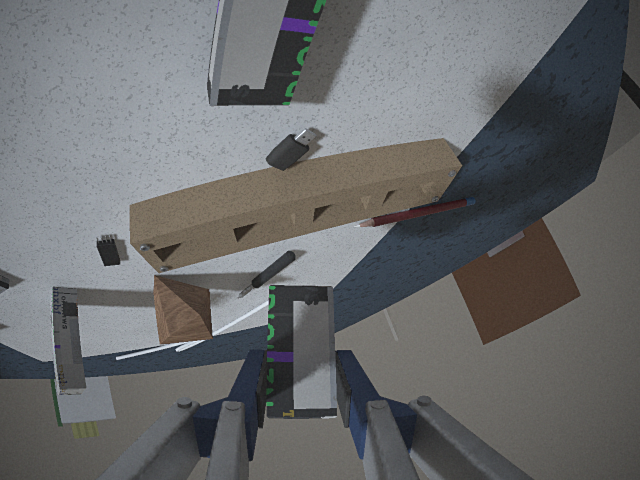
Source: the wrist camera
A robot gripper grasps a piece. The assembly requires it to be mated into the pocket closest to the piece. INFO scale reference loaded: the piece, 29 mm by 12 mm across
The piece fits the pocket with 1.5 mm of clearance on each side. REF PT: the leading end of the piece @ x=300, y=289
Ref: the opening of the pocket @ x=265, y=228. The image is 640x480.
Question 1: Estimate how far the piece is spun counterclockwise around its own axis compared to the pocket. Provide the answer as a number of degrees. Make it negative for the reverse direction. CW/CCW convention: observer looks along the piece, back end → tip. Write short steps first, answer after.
Across its tip, its midline runs from x=271, y=288 to x=329, y=289
Matched to the pocket, that would run from x=271, y=288 to x=329, y=289
So it's rolled about 0°
So: 0

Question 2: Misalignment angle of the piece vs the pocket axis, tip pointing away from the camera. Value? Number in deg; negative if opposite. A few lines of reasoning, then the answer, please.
If it were straight, the piece would be seen about 74° from end-on
It's seen about 71° from end-on
Its back end leans 74 - 71 = 3° toward the camera, so its tip points away from the camera
So: 3

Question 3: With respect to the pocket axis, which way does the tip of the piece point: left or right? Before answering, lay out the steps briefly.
Tip at x=300, y=289
50 mm back along its center line: x=301, y=397
If it were straight, that would be at x=336, y=391
The difference has a component of 34.6 px left
At about 2.3 px/mm, that's 34.6 / 2.3 = 15.0 mm
Its back end leans asin(15.0 / 50) = 17° that way, so its tip points right
So: Right

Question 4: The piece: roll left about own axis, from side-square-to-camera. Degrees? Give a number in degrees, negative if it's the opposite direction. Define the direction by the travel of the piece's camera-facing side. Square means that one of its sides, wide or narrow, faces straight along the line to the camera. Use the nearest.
-2

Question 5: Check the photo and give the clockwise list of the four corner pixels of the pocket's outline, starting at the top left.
x=232, y=228, x=295, y=213, x=294, y=227, x=237, y=242

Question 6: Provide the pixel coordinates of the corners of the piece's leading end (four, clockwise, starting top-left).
x=271, y=284, x=330, y=285, x=328, y=292, x=272, y=291

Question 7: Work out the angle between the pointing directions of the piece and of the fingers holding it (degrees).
61 degrees

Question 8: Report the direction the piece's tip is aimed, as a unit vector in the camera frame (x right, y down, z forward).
[-0.02, -0.89, 0.45]

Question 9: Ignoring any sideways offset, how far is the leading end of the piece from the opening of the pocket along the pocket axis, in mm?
36.0 mm

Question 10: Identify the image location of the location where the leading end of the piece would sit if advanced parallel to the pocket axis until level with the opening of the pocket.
x=280, y=224
